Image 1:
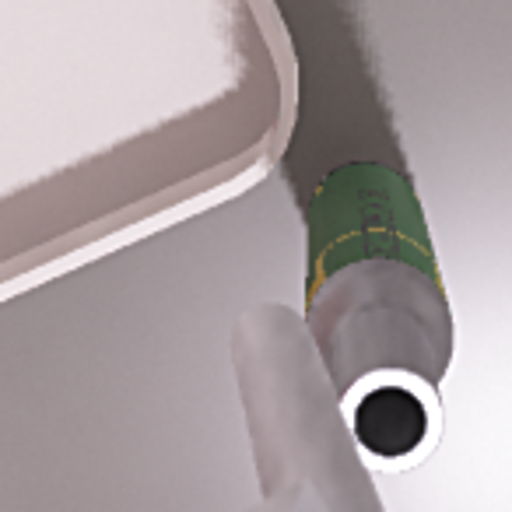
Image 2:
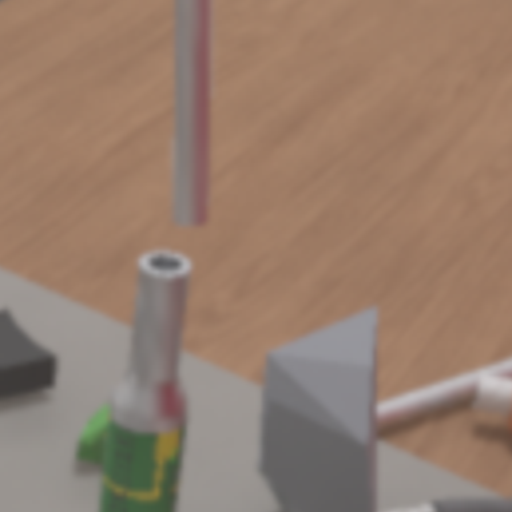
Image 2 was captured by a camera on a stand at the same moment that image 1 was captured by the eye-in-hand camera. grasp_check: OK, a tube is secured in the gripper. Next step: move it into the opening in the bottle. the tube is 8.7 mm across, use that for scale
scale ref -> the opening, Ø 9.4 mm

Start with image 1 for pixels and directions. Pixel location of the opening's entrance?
(390, 422)
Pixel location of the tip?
(271, 344)
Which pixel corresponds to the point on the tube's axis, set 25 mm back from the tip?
(289, 399)
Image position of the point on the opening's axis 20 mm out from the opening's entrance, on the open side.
(396, 473)
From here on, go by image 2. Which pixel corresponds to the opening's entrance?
(165, 263)
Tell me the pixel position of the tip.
(191, 219)
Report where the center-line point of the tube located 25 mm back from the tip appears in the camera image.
(192, 121)
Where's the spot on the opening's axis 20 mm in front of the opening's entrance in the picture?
(173, 191)
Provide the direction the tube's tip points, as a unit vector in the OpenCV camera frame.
[0.02, 0.82, 0.57]
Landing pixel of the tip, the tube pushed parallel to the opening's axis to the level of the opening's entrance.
(181, 301)
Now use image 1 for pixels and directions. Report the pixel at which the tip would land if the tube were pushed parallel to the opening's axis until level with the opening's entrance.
(276, 296)
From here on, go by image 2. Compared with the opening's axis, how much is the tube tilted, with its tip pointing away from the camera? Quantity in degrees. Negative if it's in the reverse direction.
0
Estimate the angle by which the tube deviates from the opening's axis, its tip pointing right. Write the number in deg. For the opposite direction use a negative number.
6
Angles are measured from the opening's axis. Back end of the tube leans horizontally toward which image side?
Left
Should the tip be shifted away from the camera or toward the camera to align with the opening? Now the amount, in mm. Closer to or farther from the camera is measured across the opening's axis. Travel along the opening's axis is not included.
away, 19.5 mm
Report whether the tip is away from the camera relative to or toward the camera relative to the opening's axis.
toward
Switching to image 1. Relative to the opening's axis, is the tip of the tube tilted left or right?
left
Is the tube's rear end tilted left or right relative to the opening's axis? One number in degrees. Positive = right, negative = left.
5
